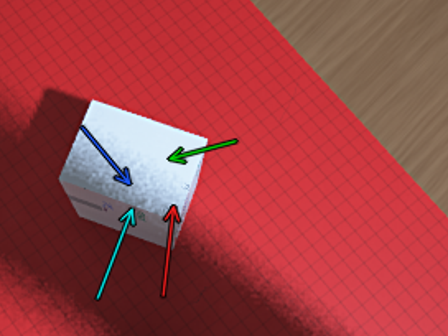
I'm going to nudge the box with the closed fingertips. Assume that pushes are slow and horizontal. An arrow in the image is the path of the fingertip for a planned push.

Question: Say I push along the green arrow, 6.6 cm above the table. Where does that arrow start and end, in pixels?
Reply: From (235, 141) to (170, 158)

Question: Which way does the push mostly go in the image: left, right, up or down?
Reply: left

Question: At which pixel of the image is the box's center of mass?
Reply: (136, 181)

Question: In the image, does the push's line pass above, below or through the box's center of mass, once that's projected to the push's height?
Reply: Through it

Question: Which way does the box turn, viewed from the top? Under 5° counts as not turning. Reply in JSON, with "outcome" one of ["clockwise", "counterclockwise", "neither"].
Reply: {"outcome": "neither"}
